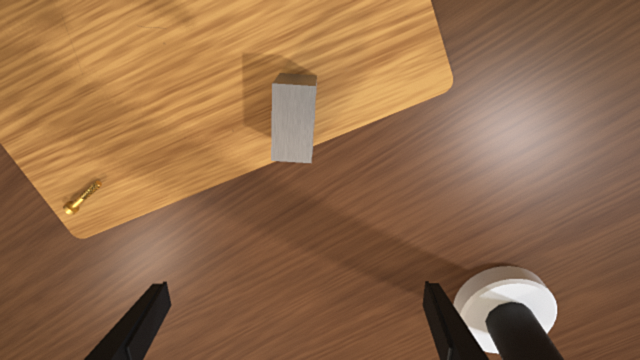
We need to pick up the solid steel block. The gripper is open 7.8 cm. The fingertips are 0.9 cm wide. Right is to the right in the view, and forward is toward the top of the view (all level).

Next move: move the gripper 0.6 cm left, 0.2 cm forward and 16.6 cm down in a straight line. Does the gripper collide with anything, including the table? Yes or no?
No
